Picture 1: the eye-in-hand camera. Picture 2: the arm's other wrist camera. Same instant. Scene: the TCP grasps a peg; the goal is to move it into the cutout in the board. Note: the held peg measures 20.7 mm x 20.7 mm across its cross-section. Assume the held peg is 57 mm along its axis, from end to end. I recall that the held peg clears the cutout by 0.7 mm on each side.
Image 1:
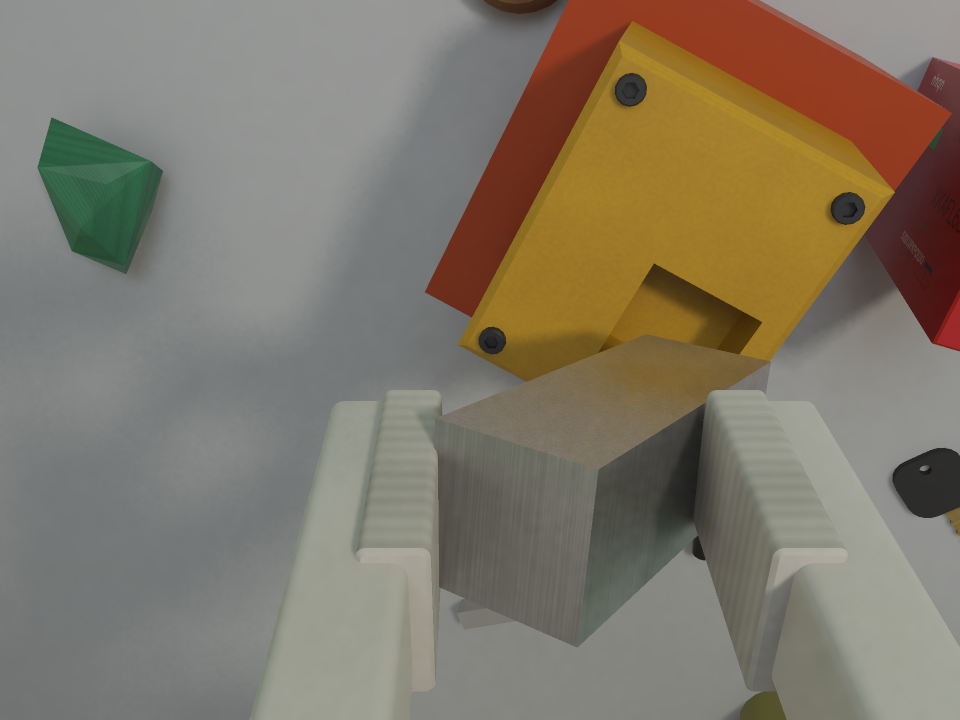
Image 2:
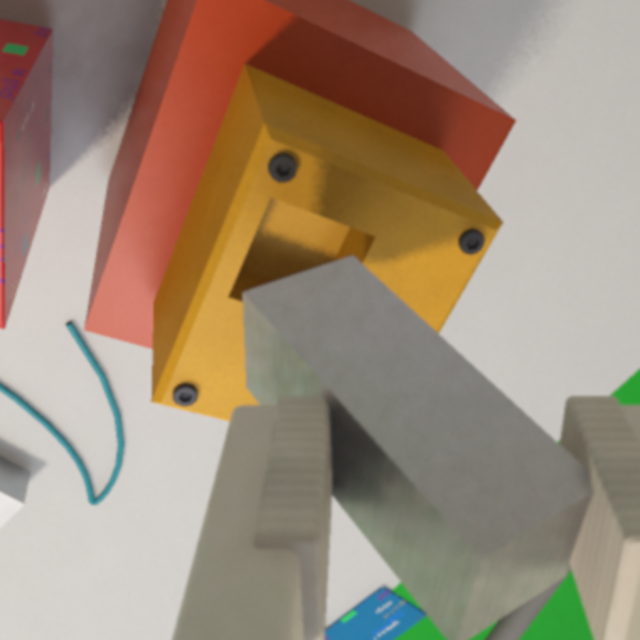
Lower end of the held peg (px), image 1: (696, 409)
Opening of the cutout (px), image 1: (675, 341)
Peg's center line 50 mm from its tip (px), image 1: (537, 509)
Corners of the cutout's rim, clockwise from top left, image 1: (653, 263), (762, 322), (695, 415), (593, 360)
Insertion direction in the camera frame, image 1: [0.20, -0.41, 0.89]
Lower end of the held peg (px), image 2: (298, 322)
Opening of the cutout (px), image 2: (301, 267)
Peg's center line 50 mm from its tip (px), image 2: (492, 530)
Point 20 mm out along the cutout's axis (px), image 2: (317, 318)
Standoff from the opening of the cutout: 23.2 mm
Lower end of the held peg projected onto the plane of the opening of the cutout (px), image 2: (282, 261)
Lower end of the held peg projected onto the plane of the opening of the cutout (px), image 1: (695, 351)
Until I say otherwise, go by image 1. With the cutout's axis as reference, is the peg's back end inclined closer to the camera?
Yes
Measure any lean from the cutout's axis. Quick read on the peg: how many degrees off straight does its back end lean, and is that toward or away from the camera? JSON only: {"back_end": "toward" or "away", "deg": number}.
{"back_end": "toward", "deg": 13}
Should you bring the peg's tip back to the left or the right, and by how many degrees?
The left, 22°
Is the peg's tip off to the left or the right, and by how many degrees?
The right, 22°
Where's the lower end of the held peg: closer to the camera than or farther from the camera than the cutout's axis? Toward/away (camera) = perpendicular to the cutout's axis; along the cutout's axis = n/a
Farther
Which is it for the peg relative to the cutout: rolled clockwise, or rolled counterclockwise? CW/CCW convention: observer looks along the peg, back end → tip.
Counterclockwise
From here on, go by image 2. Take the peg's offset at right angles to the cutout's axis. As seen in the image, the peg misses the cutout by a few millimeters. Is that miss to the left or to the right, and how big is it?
To the left, 3.3 mm
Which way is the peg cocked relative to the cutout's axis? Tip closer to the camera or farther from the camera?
Closer
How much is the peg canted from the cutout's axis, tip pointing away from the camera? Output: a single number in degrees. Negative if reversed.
-15
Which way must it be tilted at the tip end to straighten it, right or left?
right
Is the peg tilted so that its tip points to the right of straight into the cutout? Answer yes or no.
no
